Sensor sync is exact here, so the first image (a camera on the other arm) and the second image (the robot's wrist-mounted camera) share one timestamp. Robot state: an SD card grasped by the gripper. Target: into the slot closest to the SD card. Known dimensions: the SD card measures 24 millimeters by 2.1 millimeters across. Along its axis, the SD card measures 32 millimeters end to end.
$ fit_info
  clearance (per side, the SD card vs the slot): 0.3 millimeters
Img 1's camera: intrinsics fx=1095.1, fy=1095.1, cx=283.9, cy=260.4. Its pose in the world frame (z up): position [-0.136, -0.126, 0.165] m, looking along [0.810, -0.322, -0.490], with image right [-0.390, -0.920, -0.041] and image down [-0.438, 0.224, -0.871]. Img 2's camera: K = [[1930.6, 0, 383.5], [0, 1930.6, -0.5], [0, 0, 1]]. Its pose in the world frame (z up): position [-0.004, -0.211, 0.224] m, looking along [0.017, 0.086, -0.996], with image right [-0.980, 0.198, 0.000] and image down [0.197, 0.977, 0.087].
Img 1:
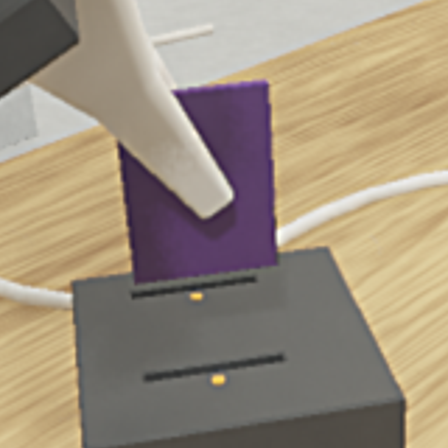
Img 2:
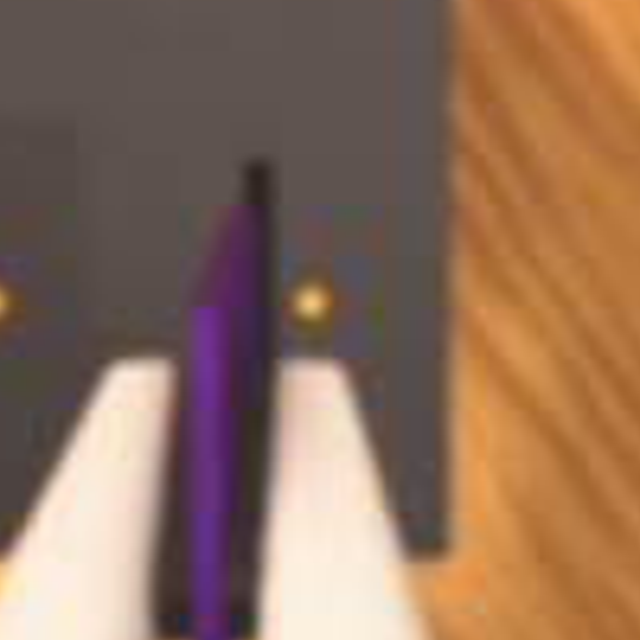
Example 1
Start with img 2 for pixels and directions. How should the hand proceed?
It's lined up and straight, so push it straight in.
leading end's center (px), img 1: (206, 272)
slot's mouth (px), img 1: (214, 366)
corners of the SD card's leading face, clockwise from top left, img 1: (133, 279), (276, 260), (278, 266), (134, 285)
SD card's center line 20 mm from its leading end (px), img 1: (196, 162)
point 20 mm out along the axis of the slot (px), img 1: (206, 266)
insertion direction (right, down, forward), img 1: [0.04, 0.87, 0.49]
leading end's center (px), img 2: (243, 359)
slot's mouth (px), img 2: (260, 301)
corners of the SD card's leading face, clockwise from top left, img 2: (228, 208), (255, 208), (257, 507), (231, 507)
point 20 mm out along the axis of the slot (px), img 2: (243, 363)
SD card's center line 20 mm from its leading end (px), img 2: (222, 438)
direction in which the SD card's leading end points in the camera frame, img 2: [0.00, -0.09, 1.00]
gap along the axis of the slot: 18.7 mm
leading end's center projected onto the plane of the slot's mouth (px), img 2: (258, 301)
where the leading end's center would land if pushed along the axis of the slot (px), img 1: (214, 366)
